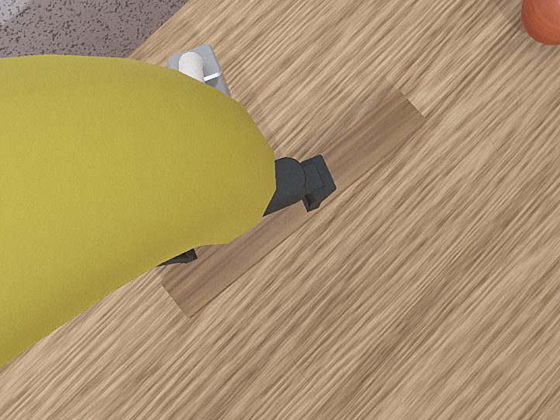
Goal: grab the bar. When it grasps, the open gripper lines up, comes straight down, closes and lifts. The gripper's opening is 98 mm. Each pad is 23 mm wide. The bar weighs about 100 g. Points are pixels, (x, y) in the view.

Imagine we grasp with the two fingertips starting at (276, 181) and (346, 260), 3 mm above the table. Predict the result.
It's held firmly, and lifts cleanly.
